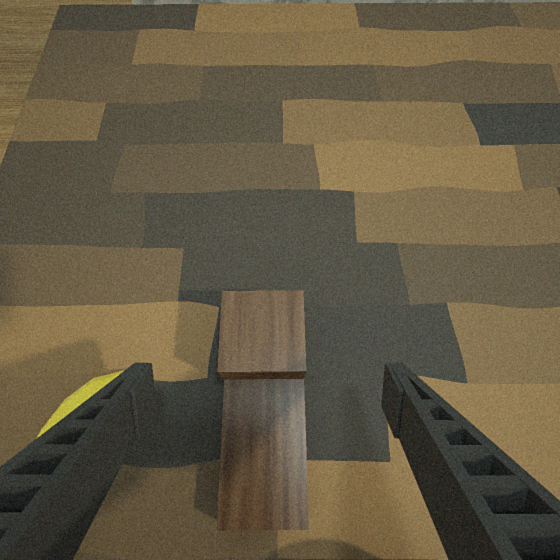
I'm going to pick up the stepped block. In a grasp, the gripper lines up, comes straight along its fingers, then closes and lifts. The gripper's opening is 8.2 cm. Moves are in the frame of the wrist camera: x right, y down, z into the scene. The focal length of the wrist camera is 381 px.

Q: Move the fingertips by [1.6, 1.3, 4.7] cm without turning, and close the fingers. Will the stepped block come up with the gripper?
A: Yes.

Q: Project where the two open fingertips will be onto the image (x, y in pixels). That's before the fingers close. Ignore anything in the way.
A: [219, 386] and [390, 386]

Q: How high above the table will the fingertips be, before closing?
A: 0.8 cm
